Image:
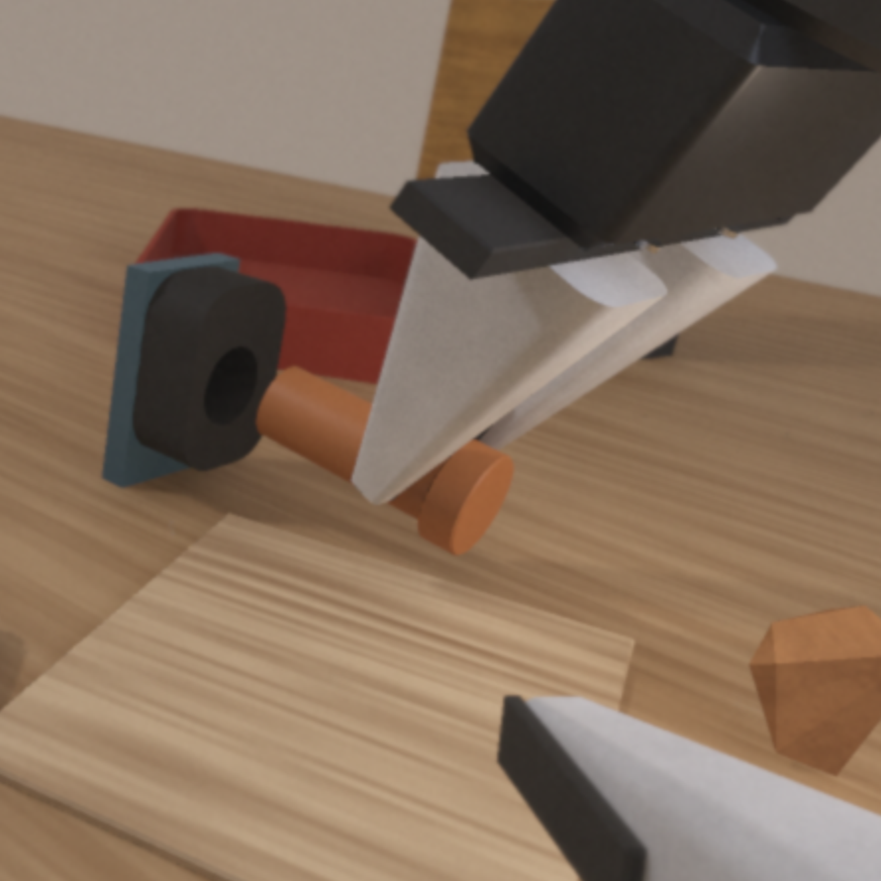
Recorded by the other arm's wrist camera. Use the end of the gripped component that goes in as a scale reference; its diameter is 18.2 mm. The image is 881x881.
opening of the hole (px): (231, 386)
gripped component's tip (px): (280, 401)
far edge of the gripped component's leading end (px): (296, 406)
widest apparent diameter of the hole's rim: 83 px
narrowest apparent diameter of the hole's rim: 47 px
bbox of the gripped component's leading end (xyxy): [256, 366, 303, 435]
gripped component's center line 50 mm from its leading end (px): (471, 500)
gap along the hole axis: 12.8 mm
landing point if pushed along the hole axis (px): (238, 385)
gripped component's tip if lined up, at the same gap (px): (273, 402)

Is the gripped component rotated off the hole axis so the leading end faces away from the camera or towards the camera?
towards

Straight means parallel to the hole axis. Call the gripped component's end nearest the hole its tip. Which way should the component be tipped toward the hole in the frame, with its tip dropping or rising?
dropping

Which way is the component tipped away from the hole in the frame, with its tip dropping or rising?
rising

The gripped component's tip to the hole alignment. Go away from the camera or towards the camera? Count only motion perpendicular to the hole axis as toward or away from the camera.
towards

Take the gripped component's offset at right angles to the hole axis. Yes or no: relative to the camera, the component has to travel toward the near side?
Yes
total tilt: 9°
